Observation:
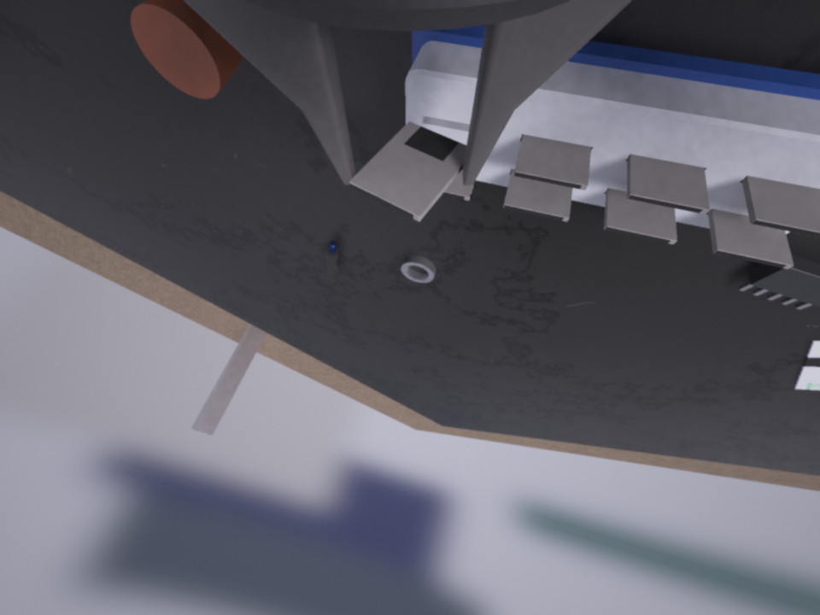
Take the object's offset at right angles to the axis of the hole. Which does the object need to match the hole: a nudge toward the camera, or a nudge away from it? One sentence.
It needs a nudge away from the camera.
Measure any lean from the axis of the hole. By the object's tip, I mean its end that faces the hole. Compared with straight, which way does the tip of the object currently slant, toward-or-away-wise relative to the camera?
Toward the camera
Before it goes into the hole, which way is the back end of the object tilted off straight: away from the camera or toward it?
The back end is tilted 5° away from the camera.
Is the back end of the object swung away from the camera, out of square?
Yes
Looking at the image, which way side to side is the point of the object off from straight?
Right
